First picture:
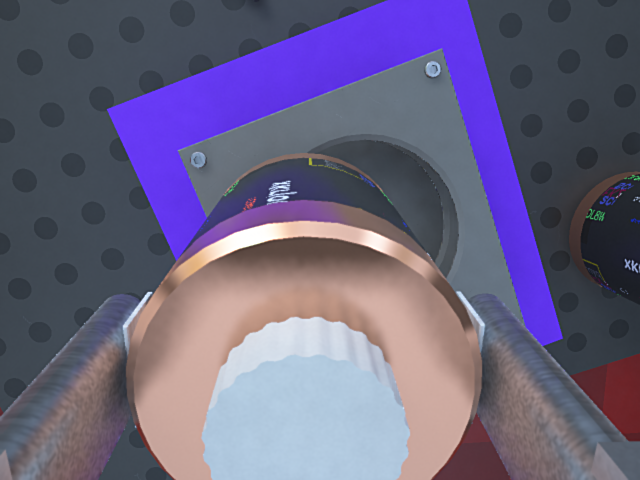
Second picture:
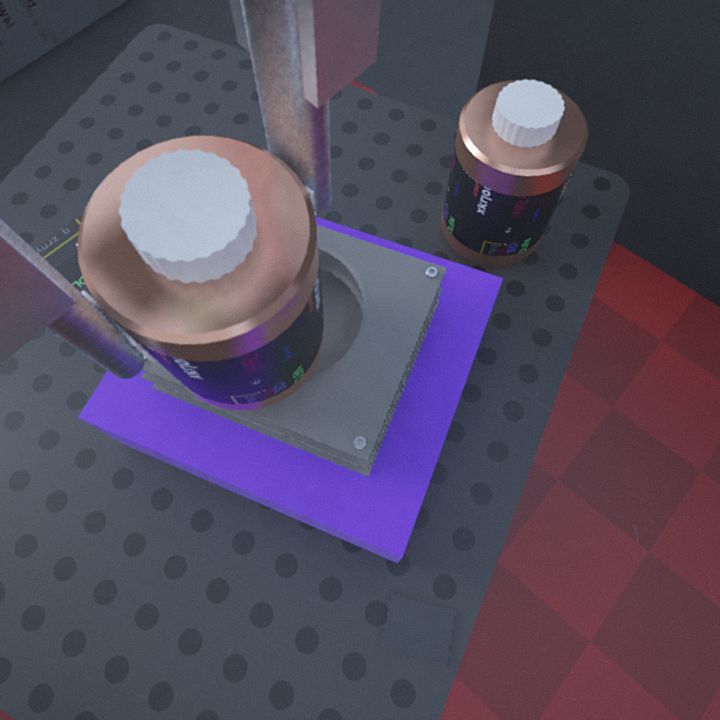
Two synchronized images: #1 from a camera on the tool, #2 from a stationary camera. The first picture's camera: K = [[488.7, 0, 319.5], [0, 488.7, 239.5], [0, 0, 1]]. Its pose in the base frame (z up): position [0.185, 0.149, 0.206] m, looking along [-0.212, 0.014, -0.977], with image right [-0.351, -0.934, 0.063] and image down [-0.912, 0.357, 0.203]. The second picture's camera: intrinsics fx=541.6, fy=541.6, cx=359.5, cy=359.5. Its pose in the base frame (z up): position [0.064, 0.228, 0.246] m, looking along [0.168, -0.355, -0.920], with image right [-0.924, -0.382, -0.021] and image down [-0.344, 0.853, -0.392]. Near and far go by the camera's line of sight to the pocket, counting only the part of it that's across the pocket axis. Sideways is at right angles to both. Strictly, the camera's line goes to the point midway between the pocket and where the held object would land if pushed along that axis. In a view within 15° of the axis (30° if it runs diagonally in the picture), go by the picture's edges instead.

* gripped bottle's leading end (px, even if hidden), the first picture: (305, 247)
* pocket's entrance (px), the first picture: (364, 238)
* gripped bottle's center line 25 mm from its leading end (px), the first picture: (305, 275)
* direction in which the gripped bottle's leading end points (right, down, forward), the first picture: [-0.03, -0.31, 0.95]
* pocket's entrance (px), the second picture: (284, 308)
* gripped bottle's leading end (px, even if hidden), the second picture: (247, 335)
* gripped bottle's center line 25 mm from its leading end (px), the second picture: (236, 312)
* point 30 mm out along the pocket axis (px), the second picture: (273, 271)
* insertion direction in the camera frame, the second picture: [0.02, 0.39, 0.92]
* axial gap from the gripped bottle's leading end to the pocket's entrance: 7.3 mm
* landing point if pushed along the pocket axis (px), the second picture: (250, 342)
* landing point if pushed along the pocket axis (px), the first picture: (304, 243)

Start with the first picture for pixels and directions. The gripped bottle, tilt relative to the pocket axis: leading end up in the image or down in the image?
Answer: up

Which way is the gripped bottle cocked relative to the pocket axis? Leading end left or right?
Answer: right

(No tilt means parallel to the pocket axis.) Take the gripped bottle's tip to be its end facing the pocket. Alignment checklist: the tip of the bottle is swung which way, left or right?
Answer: right

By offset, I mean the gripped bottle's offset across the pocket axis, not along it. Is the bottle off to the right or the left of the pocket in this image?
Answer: The left

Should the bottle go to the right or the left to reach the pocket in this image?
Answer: The right

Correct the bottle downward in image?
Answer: No

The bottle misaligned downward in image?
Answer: Yes

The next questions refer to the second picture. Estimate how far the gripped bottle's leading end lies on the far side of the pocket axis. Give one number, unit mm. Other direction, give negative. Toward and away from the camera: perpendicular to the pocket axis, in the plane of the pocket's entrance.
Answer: -10.0

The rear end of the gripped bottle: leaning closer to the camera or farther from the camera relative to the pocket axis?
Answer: closer

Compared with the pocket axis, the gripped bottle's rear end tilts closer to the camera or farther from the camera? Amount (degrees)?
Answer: 6° closer

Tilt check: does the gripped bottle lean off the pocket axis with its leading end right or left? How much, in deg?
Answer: 1° left
